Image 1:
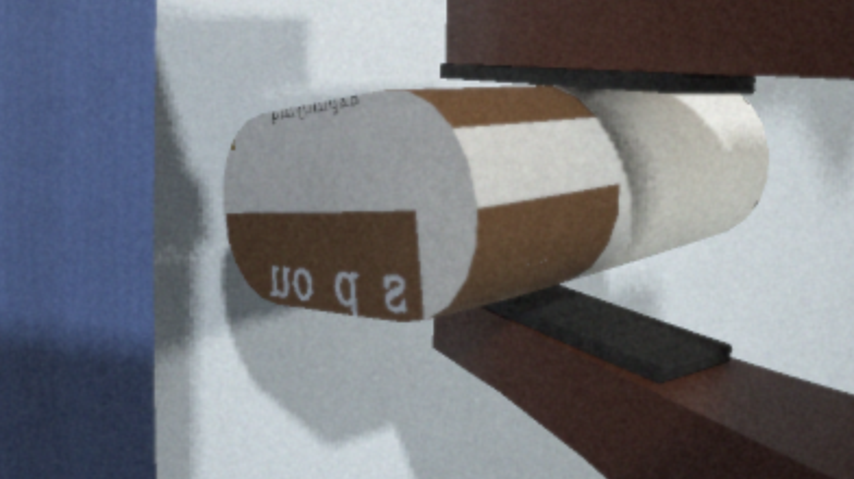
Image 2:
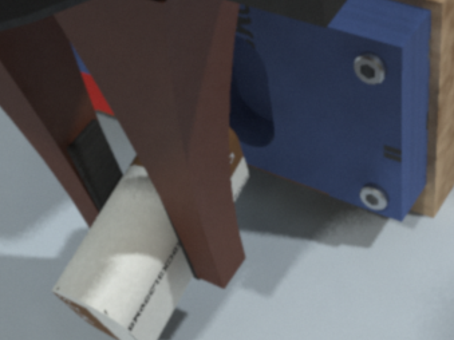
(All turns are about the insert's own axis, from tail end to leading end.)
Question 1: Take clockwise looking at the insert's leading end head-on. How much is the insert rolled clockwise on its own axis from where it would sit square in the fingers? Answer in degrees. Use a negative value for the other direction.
-10
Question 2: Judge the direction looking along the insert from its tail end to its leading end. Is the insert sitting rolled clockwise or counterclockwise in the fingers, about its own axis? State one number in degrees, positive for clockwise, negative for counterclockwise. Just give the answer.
10
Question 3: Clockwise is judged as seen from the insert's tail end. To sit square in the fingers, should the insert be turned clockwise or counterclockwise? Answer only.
counterclockwise
